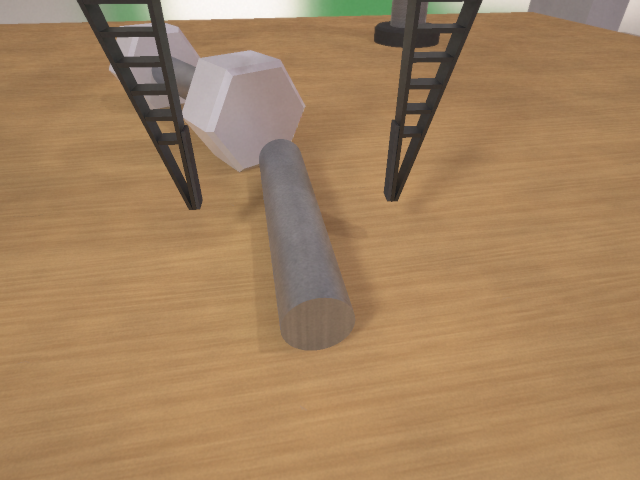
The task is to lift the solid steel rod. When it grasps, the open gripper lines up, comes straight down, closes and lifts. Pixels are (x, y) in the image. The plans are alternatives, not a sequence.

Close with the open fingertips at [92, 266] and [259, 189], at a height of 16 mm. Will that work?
No.

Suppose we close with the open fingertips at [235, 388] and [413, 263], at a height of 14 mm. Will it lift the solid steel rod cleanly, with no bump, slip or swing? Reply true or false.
false

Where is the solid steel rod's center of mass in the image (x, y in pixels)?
[294, 219]

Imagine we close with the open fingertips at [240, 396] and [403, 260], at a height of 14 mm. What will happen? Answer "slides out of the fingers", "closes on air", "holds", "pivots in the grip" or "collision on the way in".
slides out of the fingers

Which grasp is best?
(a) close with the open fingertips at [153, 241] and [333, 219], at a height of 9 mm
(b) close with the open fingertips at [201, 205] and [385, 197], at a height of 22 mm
(a)

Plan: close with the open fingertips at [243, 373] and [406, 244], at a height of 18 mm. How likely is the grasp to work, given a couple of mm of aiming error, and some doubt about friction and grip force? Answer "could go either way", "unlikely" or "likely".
unlikely

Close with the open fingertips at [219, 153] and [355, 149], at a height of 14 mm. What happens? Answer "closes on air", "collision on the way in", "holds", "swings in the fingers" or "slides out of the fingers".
collision on the way in
